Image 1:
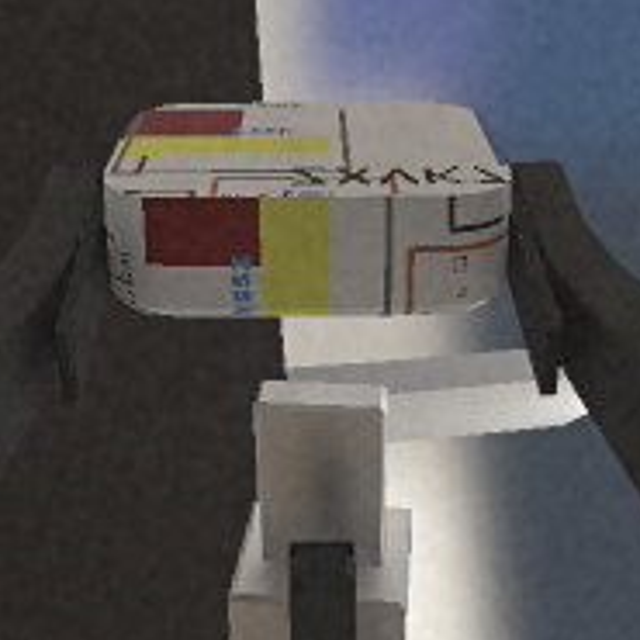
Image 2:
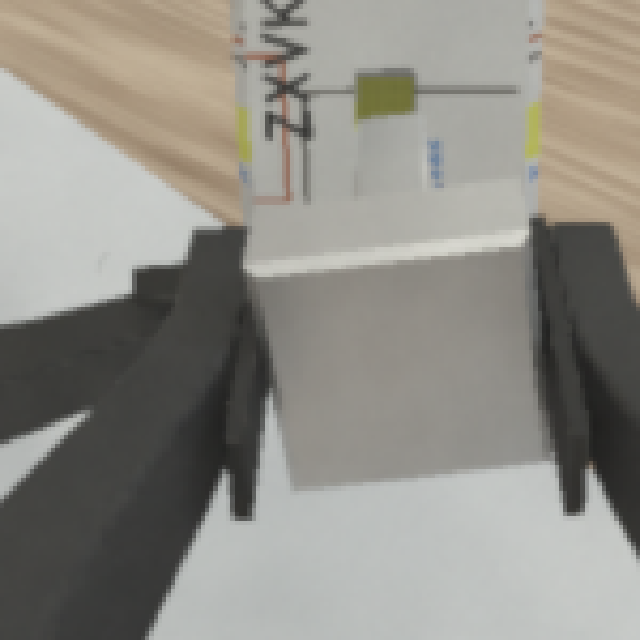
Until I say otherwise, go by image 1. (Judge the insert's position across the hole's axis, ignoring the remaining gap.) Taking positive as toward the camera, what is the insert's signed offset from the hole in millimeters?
-1.8 mm

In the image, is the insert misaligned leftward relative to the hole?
No

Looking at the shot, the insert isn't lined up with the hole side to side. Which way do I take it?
Left
